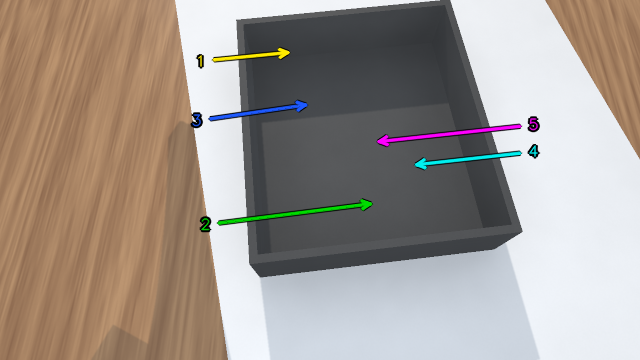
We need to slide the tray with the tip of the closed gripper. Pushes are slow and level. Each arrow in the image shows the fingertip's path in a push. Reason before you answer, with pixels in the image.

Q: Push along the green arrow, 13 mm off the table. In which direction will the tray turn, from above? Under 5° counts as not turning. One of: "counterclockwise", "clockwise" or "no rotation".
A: Center of mass: [359, 135]
Path: [219, 223] to [370, 203]
Looking along the push, its line passes 42 mm right of the center of mass.
Pushing on the right turns it counterclockwise.
Answer: counterclockwise
